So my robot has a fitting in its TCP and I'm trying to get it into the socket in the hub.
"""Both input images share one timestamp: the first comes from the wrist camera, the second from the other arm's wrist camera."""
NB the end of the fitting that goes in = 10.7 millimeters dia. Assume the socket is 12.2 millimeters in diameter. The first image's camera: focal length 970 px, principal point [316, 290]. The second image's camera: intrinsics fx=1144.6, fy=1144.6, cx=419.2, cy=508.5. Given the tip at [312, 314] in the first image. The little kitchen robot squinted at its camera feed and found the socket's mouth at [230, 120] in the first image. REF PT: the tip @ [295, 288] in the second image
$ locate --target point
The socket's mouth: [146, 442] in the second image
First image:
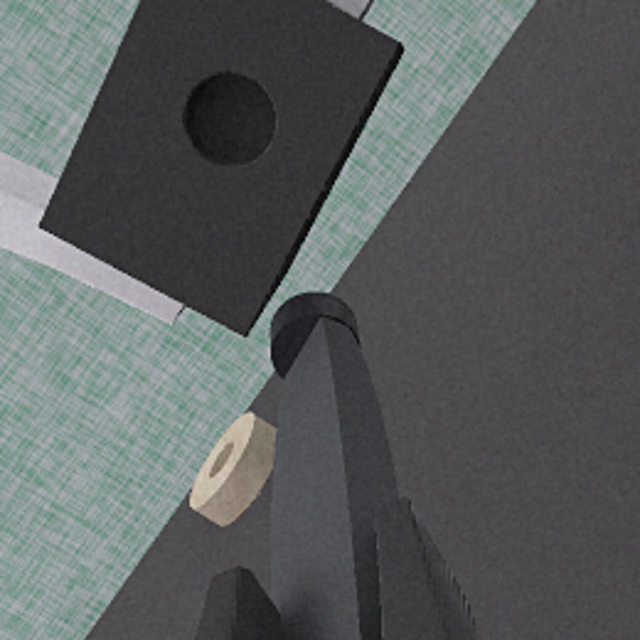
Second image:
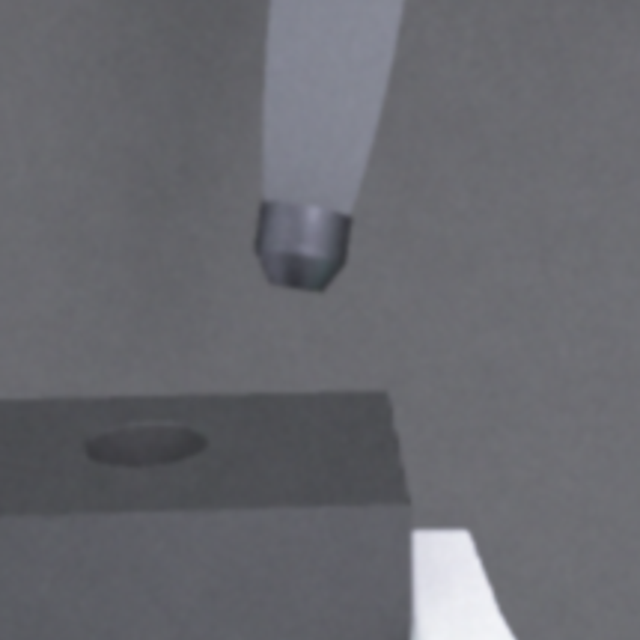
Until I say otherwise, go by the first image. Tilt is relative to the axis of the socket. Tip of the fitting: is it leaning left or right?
Left.

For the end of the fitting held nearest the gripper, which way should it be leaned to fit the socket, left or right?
left

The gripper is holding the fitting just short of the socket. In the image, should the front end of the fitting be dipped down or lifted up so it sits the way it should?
down

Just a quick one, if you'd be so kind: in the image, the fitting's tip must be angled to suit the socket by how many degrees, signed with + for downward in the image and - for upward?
+16.1°

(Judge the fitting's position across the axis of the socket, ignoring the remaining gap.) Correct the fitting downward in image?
No

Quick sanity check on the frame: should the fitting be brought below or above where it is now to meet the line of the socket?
Above
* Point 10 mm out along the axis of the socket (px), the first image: [214, 124]
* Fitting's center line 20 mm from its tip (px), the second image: [321, 111]
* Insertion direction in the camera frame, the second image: [-0.01, 0.91, 0.41]
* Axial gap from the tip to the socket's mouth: 10.5 mm
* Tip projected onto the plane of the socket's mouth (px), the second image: [298, 374]
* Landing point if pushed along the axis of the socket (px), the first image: [320, 296]

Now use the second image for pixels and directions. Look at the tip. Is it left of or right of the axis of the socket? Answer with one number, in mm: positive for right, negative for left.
17.1

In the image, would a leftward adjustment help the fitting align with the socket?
Yes
